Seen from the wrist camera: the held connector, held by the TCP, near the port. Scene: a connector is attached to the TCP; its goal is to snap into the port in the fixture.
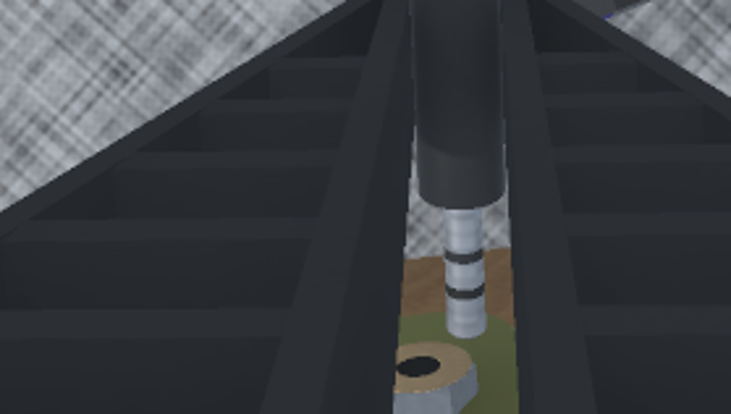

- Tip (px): (466, 332)
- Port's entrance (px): (418, 366)
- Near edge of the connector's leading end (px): (467, 339)
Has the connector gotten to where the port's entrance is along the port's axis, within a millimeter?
Yes
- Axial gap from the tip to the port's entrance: 0.3 mm
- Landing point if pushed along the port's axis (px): (467, 335)
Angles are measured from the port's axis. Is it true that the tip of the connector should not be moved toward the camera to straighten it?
No
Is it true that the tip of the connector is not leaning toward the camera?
Yes
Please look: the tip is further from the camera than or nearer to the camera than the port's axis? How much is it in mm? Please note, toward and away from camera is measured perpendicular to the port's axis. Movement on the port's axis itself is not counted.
Further, 5.0 mm
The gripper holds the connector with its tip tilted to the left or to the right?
The tip is tilted to the left.
